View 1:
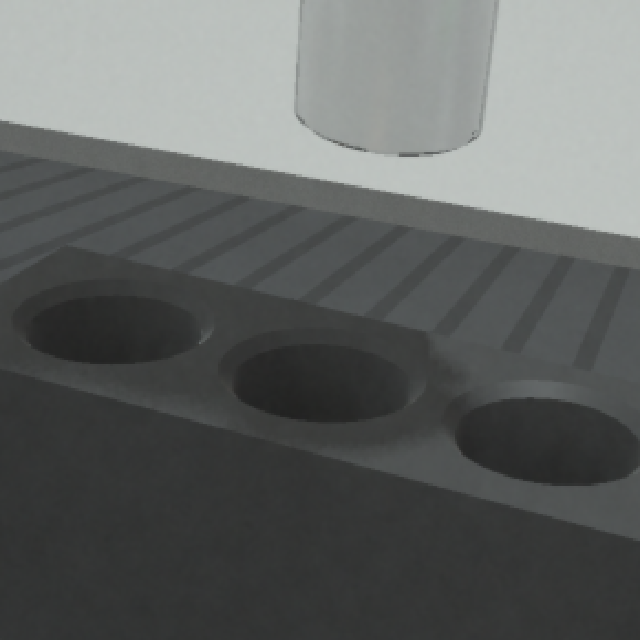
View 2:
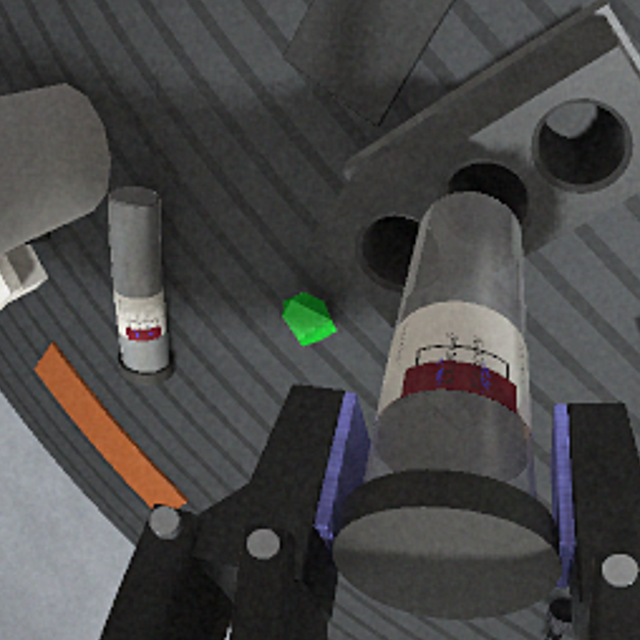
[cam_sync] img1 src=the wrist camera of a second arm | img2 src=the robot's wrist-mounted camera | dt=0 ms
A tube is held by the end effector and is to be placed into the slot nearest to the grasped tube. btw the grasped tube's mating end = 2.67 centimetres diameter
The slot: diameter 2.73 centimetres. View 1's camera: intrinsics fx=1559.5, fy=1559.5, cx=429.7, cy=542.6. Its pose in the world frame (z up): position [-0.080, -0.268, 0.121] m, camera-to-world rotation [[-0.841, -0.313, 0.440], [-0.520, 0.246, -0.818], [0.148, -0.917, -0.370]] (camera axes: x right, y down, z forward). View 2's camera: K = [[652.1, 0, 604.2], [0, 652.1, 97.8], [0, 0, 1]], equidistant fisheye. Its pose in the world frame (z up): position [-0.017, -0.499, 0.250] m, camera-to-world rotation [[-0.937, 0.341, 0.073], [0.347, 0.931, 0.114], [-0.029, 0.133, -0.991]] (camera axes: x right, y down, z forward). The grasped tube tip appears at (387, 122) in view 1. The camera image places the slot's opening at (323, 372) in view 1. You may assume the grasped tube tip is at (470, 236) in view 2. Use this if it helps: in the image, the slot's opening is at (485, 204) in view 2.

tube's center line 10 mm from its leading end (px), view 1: (394, 52)
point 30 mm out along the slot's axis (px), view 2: (476, 253)
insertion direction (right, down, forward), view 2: [-0.08, -0.30, 0.95]
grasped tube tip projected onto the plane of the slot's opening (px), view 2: (483, 177)
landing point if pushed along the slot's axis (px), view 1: (373, 359)

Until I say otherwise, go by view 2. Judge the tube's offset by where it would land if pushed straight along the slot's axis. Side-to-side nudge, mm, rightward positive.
2.4 mm

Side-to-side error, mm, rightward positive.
-2.4 mm

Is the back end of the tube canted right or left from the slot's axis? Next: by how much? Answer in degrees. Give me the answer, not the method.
3° right

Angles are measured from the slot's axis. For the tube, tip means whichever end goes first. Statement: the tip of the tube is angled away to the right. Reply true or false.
false

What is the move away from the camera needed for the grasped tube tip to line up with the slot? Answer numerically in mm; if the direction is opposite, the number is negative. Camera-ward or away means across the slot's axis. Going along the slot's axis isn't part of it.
9.0

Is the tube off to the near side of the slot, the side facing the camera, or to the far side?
near
